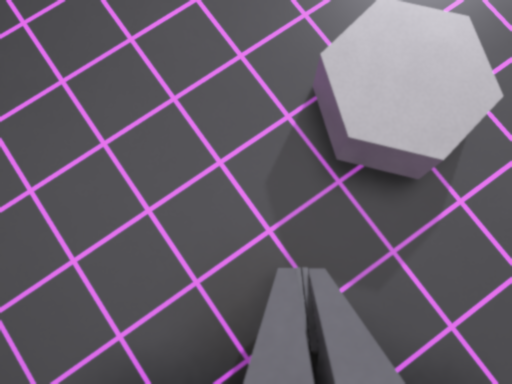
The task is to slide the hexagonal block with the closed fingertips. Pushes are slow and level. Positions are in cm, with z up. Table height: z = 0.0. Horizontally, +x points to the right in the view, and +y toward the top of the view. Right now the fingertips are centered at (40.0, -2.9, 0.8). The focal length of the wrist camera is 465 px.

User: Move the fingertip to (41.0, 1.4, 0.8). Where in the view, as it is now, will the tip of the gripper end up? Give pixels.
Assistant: (335, 120)

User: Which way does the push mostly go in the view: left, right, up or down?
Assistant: up

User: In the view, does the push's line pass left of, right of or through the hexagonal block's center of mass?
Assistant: Left of it

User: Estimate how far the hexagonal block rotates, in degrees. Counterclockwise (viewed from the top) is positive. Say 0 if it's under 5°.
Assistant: -15

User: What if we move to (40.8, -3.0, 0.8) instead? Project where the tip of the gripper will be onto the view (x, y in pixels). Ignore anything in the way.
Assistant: (333, 285)
